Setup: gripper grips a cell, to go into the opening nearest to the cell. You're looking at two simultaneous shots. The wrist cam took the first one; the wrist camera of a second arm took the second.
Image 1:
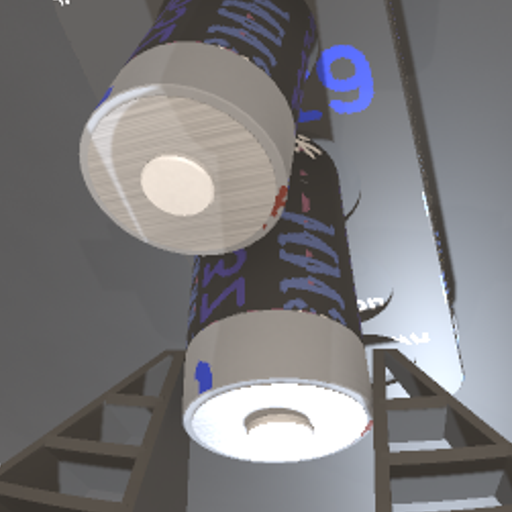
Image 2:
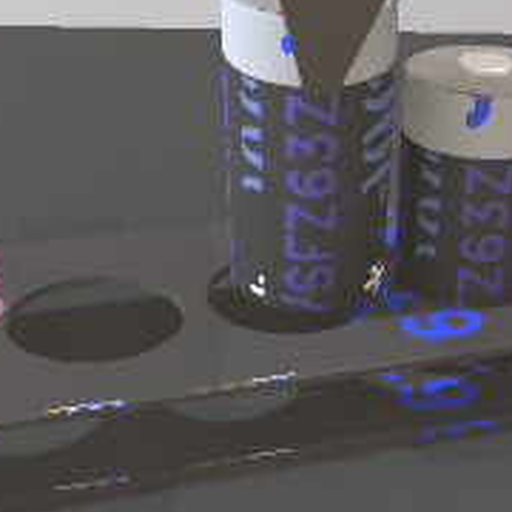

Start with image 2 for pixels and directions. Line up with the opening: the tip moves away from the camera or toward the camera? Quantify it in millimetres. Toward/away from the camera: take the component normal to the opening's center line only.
Toward, 3 mm

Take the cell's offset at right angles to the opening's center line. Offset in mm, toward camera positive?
-3 mm

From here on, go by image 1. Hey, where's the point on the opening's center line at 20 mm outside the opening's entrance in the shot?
x=279, y=263

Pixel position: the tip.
x=271, y=185

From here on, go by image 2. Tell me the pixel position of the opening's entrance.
x=290, y=291

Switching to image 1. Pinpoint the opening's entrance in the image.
x=289, y=187

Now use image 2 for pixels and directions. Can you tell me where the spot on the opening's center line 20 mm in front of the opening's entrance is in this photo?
x=290, y=181

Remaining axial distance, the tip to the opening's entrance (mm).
3 mm

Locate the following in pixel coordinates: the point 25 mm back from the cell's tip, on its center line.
x=308, y=136

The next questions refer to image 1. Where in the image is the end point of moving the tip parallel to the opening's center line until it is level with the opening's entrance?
x=273, y=175

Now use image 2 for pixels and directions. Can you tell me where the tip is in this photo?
x=307, y=268

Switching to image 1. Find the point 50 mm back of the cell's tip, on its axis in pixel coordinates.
x=279, y=427

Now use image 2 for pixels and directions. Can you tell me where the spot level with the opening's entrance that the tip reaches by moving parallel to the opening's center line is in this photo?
x=307, y=283

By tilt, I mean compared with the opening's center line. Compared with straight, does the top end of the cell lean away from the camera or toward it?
toward
